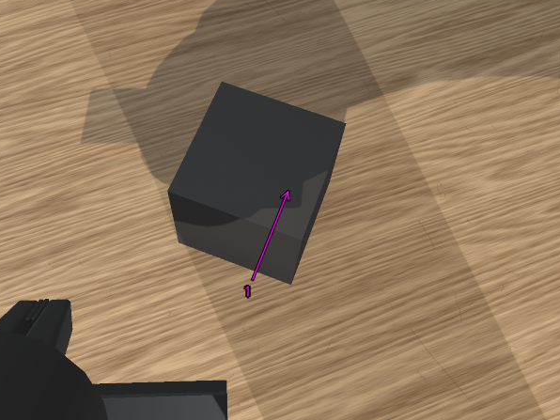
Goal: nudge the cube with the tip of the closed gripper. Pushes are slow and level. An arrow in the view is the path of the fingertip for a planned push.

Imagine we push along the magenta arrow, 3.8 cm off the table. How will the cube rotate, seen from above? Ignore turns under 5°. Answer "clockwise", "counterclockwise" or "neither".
counterclockwise
